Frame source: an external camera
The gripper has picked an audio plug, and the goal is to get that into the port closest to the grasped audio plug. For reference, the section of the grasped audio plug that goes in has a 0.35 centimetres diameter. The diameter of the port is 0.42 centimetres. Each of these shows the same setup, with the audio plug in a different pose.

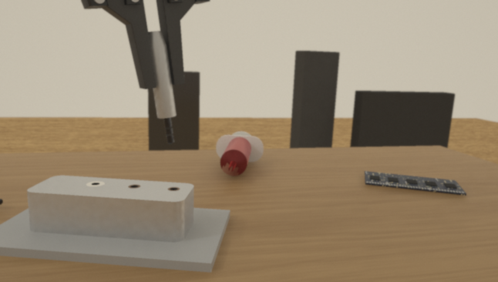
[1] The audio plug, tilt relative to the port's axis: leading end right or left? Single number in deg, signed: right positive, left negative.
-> 7.9

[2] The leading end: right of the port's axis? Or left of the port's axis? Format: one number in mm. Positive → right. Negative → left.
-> -1.5
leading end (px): (170, 143)
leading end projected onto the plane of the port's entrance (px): (170, 189)
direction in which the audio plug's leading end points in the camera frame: [0.09, 0.96, 0.26]
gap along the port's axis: 24.9 mm

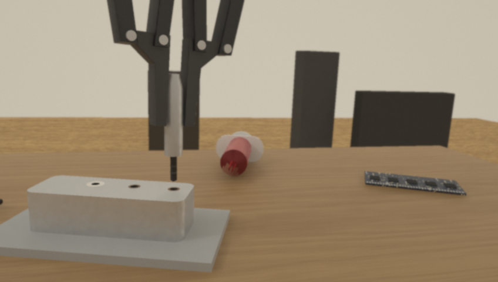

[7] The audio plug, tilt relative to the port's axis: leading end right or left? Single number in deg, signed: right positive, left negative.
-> 0.0

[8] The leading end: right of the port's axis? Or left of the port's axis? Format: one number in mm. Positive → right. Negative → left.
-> -0.1
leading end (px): (173, 180)
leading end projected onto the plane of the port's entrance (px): (173, 188)
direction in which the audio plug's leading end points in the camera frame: [-0.04, 0.98, 0.20]
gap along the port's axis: 4.5 mm

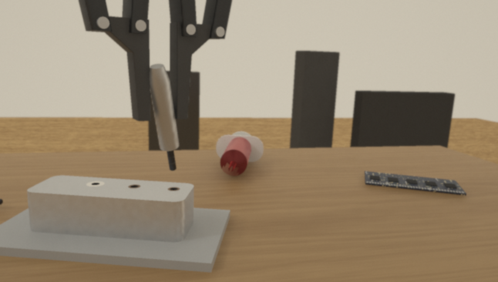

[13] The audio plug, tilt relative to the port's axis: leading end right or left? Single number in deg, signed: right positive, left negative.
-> 7.2

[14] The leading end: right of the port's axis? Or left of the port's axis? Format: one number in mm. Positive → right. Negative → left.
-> -0.3
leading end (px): (173, 169)
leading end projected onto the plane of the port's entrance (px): (173, 191)
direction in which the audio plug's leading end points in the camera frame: [0.03, 0.86, 0.52]
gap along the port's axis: 11.9 mm

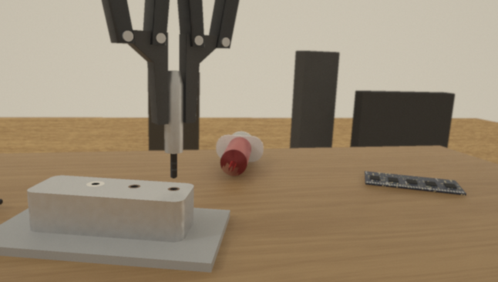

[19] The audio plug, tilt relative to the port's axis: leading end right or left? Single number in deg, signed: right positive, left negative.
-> 0.0

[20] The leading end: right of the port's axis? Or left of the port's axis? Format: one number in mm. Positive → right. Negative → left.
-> 0.0
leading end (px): (173, 177)
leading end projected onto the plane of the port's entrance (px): (173, 189)
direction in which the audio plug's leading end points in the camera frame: [-0.04, 0.98, 0.20]
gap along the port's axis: 6.1 mm

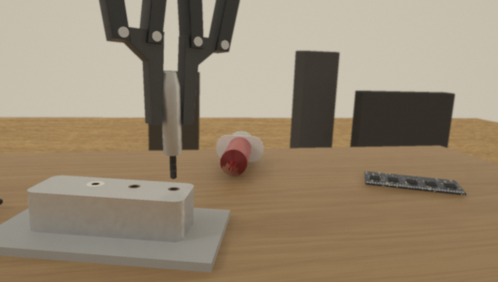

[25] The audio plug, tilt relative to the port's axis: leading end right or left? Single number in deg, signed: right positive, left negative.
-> 1.8

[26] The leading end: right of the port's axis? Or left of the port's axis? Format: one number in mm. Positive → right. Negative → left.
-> -0.1
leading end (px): (173, 178)
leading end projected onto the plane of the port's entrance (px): (173, 189)
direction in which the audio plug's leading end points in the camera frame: [-0.03, 0.95, 0.31]
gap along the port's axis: 5.9 mm

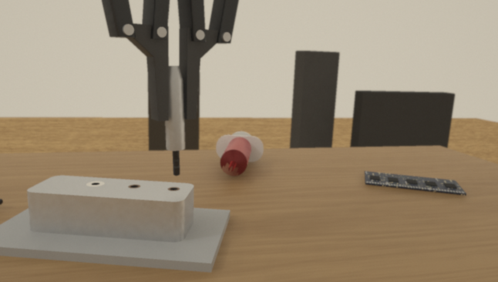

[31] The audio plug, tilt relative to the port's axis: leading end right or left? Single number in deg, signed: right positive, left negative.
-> 2.0

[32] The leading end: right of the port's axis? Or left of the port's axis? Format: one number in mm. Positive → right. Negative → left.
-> 1.5
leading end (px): (176, 175)
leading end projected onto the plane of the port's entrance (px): (176, 191)
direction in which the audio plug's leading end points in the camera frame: [-0.01, 0.97, 0.22]
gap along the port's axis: 8.6 mm

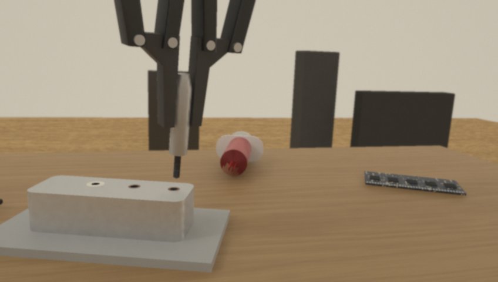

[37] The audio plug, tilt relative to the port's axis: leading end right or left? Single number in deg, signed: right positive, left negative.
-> -3.5

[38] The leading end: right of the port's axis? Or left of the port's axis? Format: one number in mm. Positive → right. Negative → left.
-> 1.3
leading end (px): (176, 177)
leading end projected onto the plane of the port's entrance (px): (176, 187)
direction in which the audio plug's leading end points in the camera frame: [-0.12, 0.94, 0.32]
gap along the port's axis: 5.5 mm

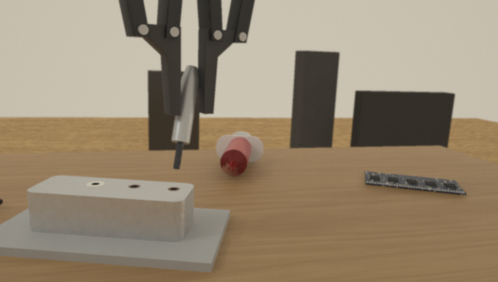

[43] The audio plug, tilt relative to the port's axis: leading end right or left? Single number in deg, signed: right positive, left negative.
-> -8.7

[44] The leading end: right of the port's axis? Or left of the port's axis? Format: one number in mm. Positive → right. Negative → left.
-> 1.3
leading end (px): (176, 169)
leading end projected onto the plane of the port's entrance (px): (176, 191)
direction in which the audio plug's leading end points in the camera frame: [-0.12, 0.98, -0.18]
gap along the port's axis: 11.8 mm
